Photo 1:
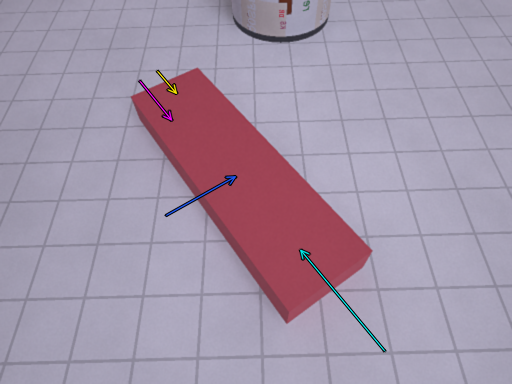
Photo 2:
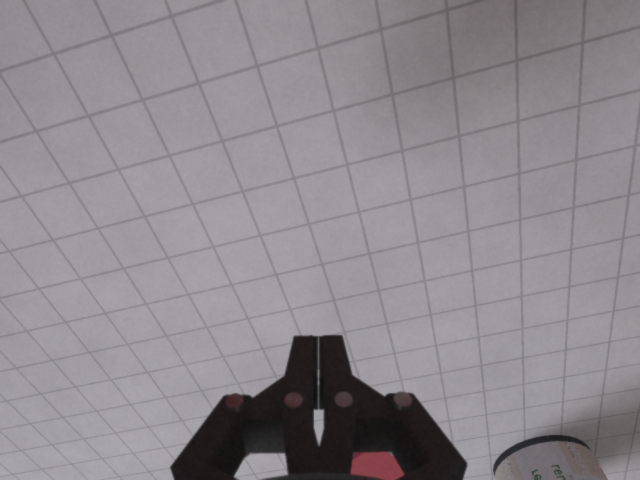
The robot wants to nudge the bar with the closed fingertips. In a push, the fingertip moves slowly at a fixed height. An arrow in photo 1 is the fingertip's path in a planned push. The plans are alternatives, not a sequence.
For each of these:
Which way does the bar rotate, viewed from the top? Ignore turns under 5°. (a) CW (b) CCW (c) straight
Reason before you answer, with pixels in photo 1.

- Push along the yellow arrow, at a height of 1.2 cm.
Center of mass: (234, 172)
Path: (157, 71) to (176, 93)
Looking along the push, its line passes 0.3 cm left of the center of mass.
That leaves almost no lever to turn it.
Answer: c

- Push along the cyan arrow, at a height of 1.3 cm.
Center of mass: (234, 172)
Path: (384, 350) to (300, 250)
The line of the push goes through the center of mass.
That leaves almost no lever to turn it.
Answer: c
